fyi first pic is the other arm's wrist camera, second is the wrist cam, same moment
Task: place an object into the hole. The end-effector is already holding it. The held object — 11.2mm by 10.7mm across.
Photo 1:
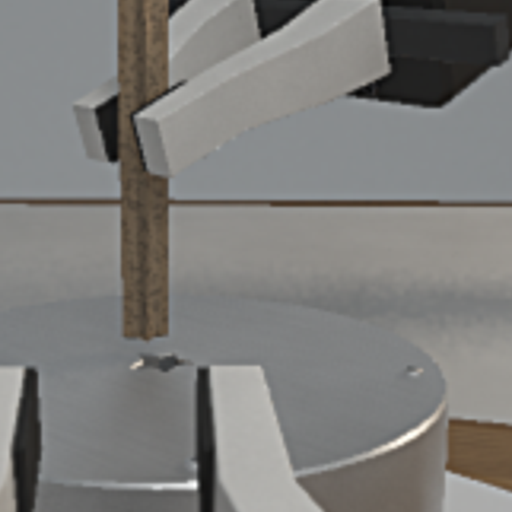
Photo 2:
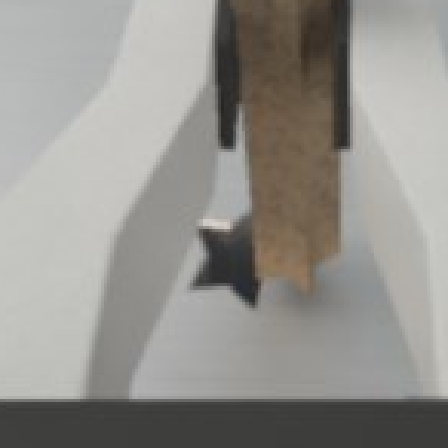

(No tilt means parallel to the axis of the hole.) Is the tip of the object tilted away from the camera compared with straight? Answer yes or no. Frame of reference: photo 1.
yes
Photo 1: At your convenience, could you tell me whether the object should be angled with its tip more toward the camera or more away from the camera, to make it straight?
Toward
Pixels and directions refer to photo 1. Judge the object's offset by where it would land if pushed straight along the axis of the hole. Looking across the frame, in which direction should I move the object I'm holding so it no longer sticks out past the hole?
To the right.
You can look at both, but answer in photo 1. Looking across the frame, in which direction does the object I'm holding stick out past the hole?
To the left.
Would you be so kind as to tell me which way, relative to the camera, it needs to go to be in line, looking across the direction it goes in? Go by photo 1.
Toward the camera
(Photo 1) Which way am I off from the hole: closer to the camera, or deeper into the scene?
Deeper into the scene.
